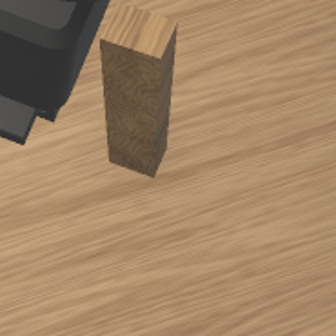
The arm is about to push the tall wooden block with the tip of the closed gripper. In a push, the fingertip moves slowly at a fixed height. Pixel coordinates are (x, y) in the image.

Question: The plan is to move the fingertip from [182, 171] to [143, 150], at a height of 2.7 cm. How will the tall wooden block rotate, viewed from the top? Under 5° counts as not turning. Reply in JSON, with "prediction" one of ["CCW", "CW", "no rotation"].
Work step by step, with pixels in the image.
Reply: In the image, it goes mostly left.
The center of mass is at [138, 102]. Projected to the push's height, it's at [137, 134].
The push's line passes below the center of mass.
Pushing left, below the center of mass, turns it clockwise.
Answer: {"prediction": "CW"}
